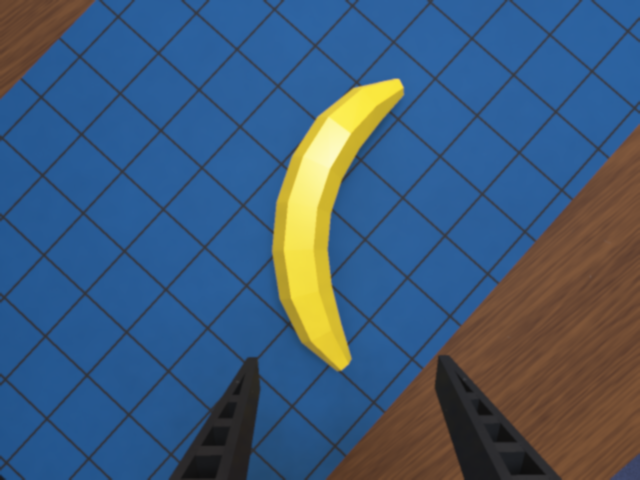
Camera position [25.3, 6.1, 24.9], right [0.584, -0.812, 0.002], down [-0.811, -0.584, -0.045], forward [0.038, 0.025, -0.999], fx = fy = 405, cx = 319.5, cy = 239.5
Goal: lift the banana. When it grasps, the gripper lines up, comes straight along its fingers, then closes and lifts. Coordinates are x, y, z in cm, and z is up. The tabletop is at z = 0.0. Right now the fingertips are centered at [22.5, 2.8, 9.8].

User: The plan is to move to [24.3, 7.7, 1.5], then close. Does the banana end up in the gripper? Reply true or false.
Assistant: true

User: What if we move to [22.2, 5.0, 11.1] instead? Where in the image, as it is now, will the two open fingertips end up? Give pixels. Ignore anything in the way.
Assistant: [194, 351] and [387, 349]

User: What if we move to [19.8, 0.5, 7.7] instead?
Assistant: [272, 445] and [428, 443]

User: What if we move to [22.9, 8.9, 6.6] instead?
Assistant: [166, 265] and [310, 264]

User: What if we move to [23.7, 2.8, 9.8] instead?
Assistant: [278, 346] and [455, 344]

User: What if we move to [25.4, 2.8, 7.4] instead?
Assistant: [307, 302] and [458, 300]

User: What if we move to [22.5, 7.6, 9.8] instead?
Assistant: [155, 297] and [330, 295]

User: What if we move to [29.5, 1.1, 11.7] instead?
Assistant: [419, 244] and [618, 242]
